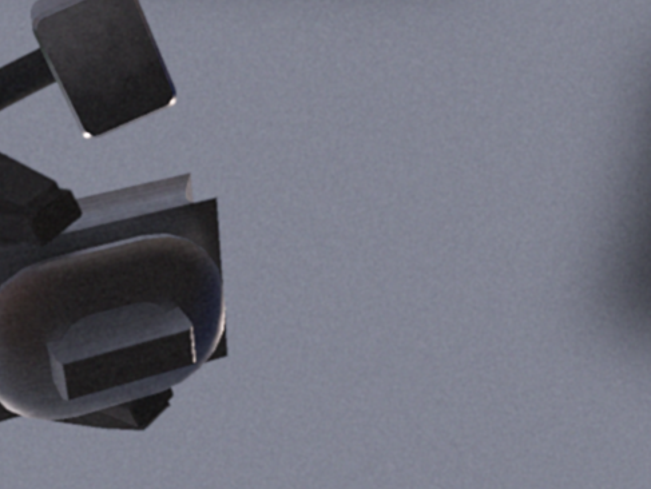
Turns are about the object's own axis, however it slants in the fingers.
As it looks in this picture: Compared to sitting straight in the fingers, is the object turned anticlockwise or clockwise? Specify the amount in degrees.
Clockwise, 16.8 degrees
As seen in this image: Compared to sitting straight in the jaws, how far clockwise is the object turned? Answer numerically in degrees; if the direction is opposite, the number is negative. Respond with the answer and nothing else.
16.8
